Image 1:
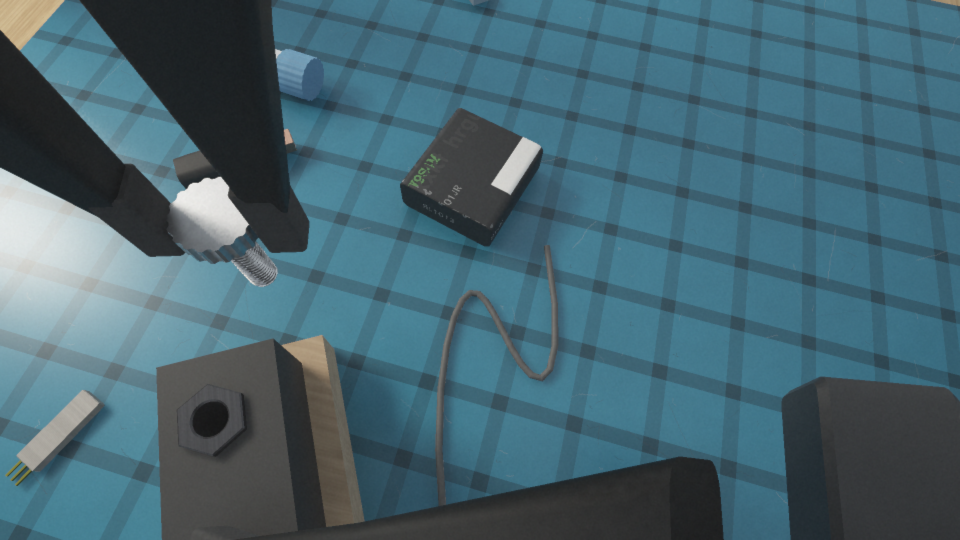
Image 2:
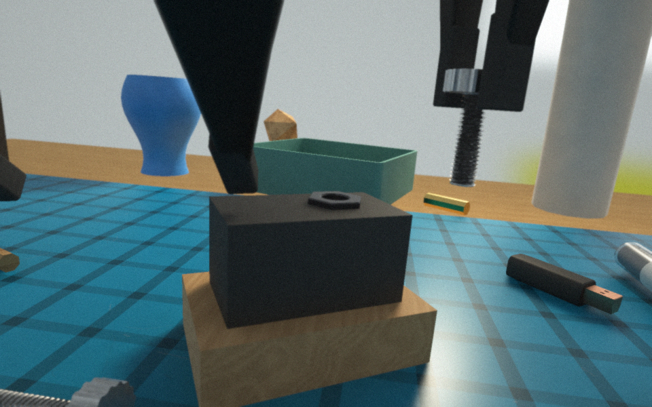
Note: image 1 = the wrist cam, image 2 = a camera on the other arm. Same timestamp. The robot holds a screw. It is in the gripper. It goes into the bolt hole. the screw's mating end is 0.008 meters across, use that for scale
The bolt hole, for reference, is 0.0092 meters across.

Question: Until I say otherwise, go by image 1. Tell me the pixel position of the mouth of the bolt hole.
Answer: (209, 418)

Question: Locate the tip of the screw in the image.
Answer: (263, 274)

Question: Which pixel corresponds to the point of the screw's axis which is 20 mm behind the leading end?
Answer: (235, 242)

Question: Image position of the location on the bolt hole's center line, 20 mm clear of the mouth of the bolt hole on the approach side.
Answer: (171, 406)

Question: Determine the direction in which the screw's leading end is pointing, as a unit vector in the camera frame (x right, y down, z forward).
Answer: [-0.03, 0.41, 0.91]

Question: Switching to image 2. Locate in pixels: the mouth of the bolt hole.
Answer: (335, 196)

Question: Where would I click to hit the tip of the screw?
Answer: (461, 184)

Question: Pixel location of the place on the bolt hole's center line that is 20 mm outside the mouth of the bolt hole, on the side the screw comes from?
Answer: (339, 135)

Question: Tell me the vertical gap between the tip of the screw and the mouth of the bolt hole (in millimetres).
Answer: 8

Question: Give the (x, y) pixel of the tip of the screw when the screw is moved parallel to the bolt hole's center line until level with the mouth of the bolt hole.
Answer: (458, 208)

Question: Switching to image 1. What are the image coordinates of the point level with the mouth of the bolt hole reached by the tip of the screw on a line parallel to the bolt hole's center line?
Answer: (273, 285)

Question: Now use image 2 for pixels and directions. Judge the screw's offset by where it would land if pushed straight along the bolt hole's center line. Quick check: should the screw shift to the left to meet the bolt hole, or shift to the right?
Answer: It should shift to the left.

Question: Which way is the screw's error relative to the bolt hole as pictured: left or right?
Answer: Right
